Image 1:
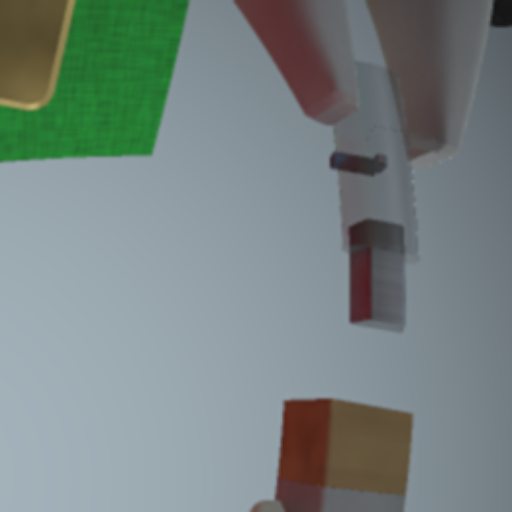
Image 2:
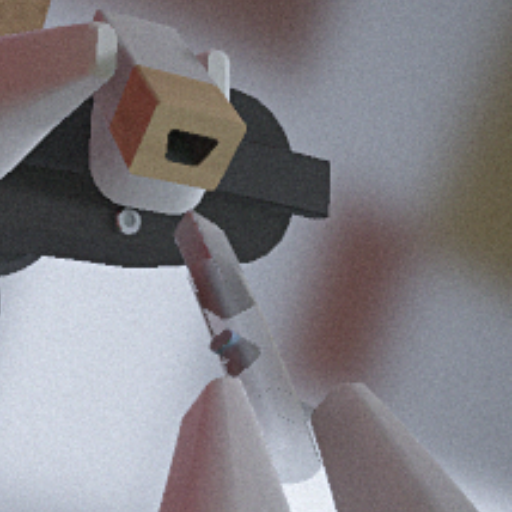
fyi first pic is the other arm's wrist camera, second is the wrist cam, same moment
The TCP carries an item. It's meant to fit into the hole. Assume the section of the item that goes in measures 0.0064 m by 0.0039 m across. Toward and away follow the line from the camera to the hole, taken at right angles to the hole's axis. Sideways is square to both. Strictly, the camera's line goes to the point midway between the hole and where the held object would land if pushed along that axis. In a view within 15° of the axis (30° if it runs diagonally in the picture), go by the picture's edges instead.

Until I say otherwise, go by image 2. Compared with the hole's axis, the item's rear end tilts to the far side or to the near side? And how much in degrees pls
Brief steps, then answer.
Leading end at (195, 230)
20 mm back along its center line: (258, 380)
If it were straight, that would be at (258, 377)
The difference has a component of 3.1 px to the far side
At about 5.67 px/mm, that's 3.1 / 5.67 = 0.5 mm
Its rear end leans asin(0.5 / 20) = 1° that way, so its leading end points to the near side
So: Far side, 1 deg
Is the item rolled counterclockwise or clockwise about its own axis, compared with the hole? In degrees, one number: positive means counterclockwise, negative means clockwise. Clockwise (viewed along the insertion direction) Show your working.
Across its leading end, its midline runs from (183, 242) to (207, 219)
Matched to the hole, that would run from (187, 243) to (203, 217)
So it's rolled about 20° clockwise
So: -20
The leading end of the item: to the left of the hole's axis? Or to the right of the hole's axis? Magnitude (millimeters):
Left, 3.7 mm
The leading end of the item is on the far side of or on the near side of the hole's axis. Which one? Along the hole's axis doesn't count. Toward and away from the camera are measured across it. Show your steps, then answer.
Image 2: leading end at (195, 230), hole at (188, 149)
Image 1: leading end at (381, 325), hole at (348, 406)
Let g be the gap along the axis, d the offset away from image 2's camera, and s the offset to the right in image 2
s ≈ -3.7 mm
In image 2 it looks 7.9 mm out along the axis: 0.66 g + 0.75 d + 0.02 s = 7.9
In image 1 it looks 8.4 mm out along the axis: 1.0 g - 0.08 s = 8.4
Solving: g = 8.1 mm, d = 3.5 mm
So: Far side
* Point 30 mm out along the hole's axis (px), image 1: (339, 145)
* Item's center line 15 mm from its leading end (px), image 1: (377, 186)
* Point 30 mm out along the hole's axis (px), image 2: (293, 357)
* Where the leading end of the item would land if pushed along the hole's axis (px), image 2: (172, 184)
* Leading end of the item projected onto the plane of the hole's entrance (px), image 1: (379, 406)
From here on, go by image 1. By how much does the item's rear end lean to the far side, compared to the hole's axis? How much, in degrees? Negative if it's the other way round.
0
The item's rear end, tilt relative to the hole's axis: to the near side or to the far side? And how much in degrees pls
0 deg
